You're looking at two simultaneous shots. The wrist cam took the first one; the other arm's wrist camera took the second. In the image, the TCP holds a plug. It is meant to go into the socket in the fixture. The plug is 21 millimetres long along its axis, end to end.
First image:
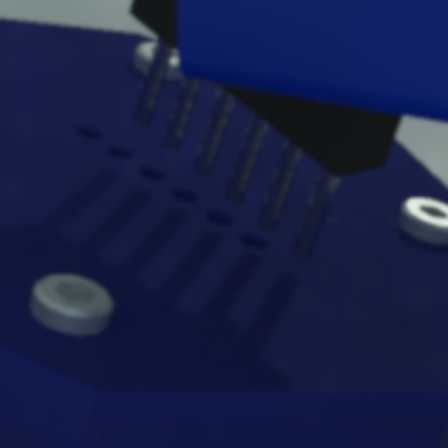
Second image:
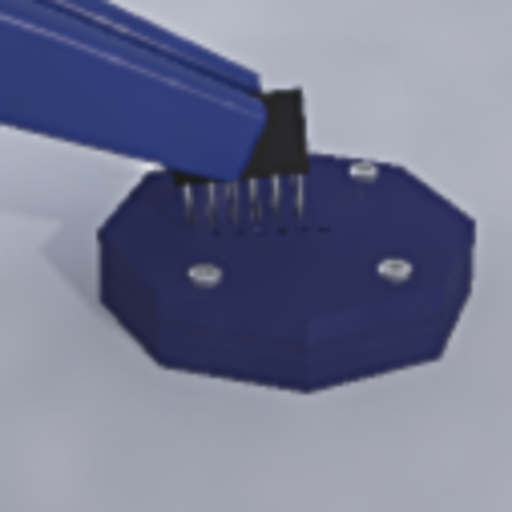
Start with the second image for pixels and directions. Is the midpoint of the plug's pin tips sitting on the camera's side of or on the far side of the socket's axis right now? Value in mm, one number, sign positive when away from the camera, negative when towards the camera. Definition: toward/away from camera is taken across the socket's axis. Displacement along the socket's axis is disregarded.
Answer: -0.7
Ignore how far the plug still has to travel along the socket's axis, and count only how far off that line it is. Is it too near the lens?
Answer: Yes
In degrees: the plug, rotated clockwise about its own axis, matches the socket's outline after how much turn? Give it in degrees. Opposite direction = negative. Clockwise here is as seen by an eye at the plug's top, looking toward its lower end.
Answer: -2
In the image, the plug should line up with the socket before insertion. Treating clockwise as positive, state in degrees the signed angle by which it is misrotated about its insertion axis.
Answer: +2°
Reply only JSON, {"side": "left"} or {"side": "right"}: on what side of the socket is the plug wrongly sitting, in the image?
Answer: {"side": "left"}
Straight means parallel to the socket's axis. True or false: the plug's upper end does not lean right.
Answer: true
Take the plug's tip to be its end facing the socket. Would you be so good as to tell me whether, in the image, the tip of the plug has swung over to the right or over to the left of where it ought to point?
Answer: It has swung 6° over to the right.
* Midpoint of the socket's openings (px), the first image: (168, 184)
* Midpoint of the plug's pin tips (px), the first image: (217, 184)
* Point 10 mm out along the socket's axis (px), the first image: (203, 57)
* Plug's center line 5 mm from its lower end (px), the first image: (238, 123)
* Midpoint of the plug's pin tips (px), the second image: (245, 220)
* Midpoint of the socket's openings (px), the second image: (270, 230)
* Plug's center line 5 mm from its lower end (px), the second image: (242, 191)
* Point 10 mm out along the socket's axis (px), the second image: (271, 174)
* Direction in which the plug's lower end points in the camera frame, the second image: [0.09, 0.95, 0.30]
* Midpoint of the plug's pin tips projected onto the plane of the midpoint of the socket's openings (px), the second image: (245, 231)
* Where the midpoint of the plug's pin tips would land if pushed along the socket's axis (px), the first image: (210, 209)
